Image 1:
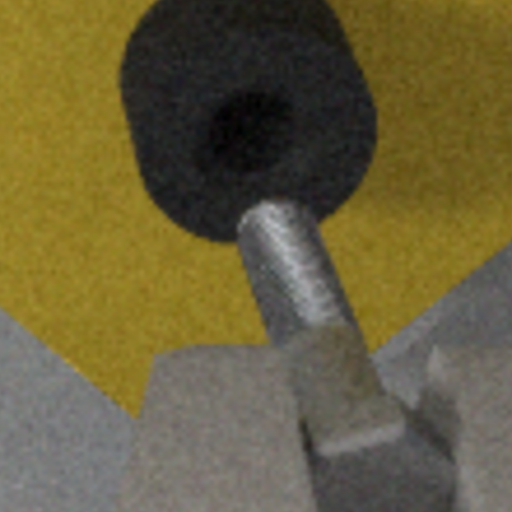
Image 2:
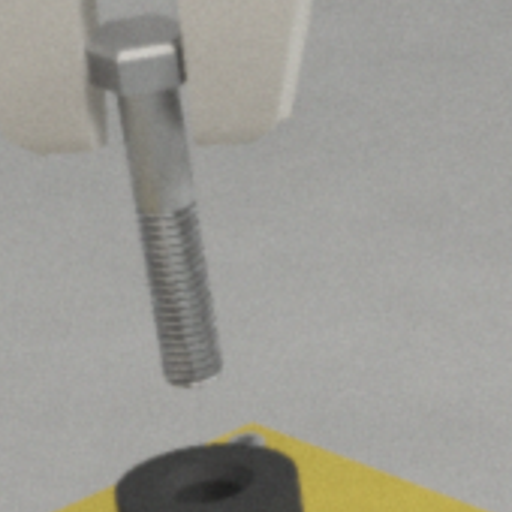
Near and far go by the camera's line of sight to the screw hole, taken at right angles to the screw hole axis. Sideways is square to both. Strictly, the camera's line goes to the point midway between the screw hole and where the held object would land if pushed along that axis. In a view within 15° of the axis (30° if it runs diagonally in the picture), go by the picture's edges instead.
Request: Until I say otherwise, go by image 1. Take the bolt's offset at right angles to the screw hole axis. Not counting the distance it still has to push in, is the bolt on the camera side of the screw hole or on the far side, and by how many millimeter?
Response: On the far side, 1.8 mm.

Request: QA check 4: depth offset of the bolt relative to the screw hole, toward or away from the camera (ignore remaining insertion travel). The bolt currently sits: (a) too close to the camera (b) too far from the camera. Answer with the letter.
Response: b

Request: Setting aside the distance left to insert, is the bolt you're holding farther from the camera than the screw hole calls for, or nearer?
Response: Farther

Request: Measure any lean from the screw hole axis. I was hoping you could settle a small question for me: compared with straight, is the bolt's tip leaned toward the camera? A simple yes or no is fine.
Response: No

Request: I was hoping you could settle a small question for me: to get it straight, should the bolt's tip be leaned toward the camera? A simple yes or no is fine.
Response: Yes

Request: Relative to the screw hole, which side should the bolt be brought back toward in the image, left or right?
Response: Right

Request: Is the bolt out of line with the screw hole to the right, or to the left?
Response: left

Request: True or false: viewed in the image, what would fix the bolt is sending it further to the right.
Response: True
